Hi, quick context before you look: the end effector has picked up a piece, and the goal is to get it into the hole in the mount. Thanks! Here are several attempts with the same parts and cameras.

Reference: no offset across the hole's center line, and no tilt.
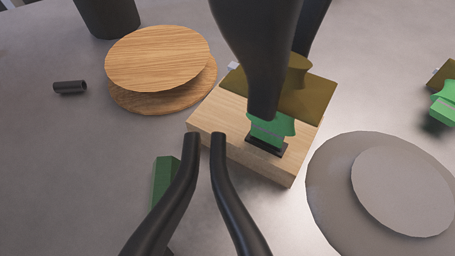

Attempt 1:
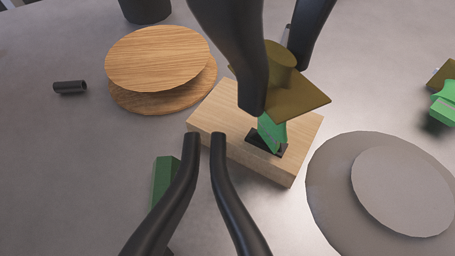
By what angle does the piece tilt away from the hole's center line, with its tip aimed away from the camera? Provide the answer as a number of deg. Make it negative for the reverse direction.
-5.2

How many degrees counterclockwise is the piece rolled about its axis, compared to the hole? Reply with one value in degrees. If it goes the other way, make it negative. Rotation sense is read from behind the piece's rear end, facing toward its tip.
-33.9

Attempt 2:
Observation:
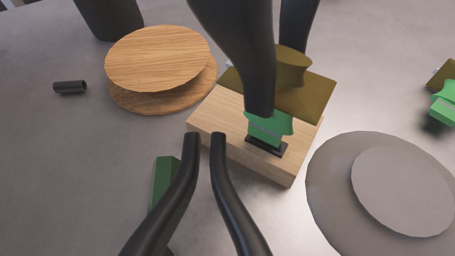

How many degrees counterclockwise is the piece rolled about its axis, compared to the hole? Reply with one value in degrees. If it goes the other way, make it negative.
0.0

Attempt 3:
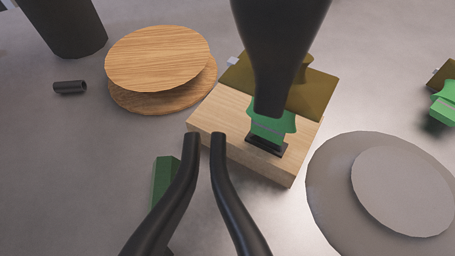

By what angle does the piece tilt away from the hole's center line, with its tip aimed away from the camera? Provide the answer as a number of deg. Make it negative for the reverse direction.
-0.1

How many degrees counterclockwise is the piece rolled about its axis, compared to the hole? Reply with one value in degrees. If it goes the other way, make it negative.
0.0

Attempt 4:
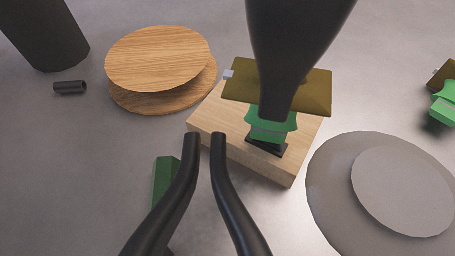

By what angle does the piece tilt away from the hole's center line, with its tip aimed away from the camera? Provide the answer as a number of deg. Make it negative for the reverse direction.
0.0

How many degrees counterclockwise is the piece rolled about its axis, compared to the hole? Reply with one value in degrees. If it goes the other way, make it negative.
+16.4

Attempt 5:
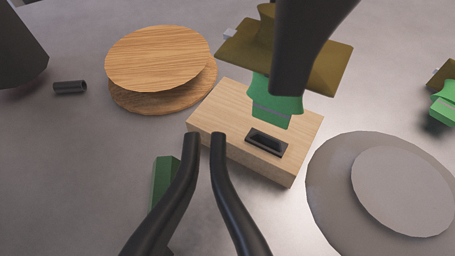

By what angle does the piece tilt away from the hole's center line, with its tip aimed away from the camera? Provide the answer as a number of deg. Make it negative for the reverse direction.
+2.0

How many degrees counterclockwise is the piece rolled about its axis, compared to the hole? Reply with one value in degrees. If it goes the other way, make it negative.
+2.1

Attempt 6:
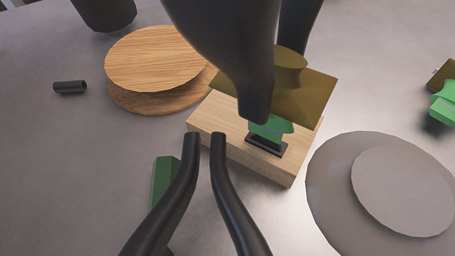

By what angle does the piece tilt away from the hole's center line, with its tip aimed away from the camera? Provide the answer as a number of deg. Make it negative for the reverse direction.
+5.9

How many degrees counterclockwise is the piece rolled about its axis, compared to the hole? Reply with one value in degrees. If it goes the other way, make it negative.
0.0

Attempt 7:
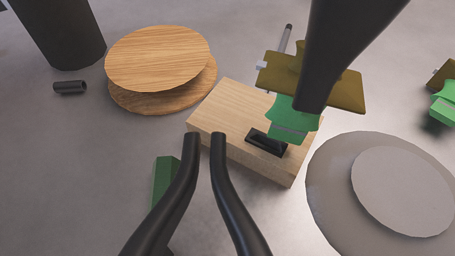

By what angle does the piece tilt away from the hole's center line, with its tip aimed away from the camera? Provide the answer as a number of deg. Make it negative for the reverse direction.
-5.5

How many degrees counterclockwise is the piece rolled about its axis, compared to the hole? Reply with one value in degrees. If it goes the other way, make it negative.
+14.9
